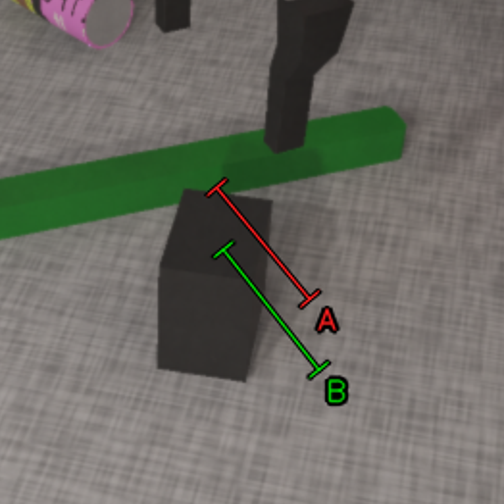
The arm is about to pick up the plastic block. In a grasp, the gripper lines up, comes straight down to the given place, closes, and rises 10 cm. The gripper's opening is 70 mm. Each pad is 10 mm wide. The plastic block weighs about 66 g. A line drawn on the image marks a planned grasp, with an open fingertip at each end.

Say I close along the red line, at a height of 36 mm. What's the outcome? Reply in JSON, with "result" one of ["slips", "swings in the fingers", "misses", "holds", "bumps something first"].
{"result": "slips"}
